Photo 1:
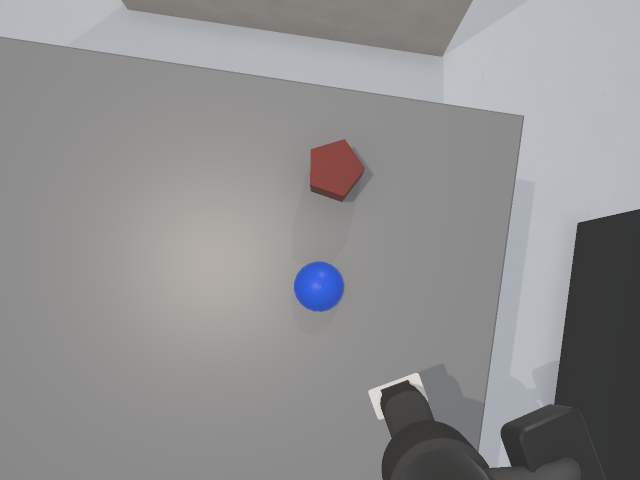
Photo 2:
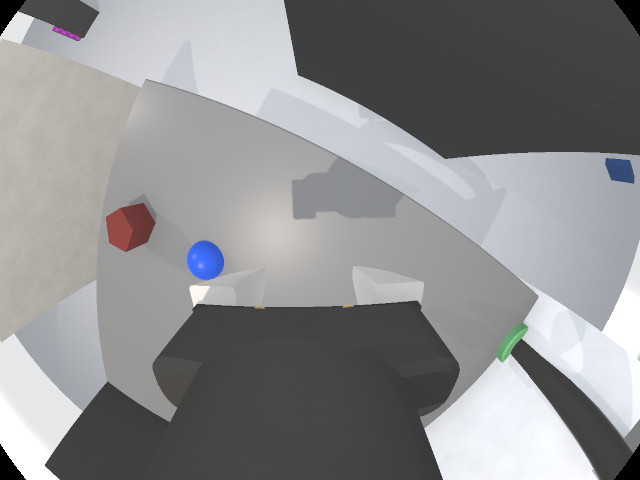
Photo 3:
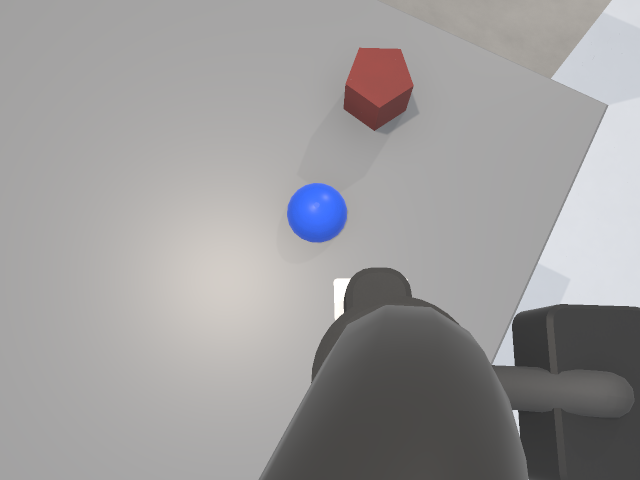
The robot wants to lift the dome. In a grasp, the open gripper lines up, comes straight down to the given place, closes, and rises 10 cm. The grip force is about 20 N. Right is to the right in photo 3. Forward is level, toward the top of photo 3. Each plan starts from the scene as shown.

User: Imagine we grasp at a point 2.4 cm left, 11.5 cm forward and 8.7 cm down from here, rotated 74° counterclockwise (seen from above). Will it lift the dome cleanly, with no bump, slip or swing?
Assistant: No.

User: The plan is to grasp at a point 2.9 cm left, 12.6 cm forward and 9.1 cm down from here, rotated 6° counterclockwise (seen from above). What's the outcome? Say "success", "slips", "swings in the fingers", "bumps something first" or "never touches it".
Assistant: slips
